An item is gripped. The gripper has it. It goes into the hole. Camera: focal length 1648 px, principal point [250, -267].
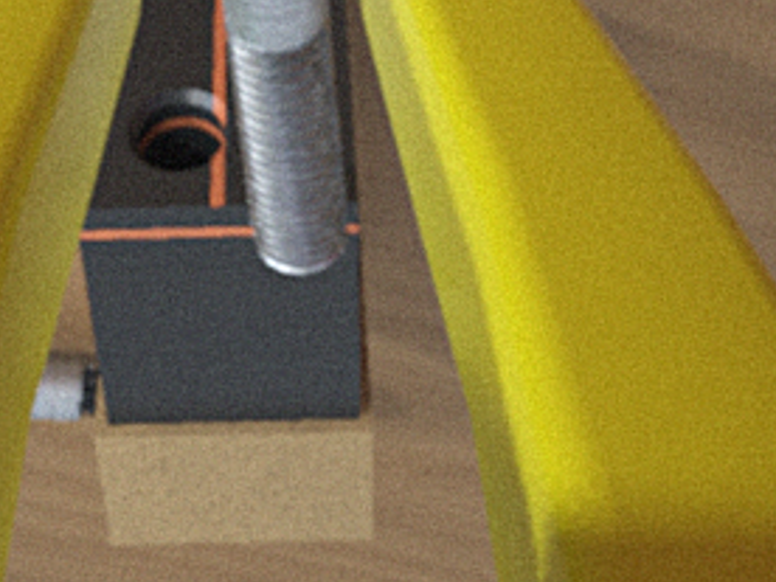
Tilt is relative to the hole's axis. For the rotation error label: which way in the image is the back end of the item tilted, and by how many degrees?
Left, 3°
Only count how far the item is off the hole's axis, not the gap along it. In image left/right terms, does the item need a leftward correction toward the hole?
Yes
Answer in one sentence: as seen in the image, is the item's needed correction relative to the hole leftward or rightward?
Its needed correction is leftward.
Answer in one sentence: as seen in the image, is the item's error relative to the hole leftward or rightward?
Its error is rightward.
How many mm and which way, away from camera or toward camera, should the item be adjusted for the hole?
28.2 mm away from the camera.
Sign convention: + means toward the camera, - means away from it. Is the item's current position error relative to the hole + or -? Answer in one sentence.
The error is +.
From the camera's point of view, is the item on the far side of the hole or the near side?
The near side
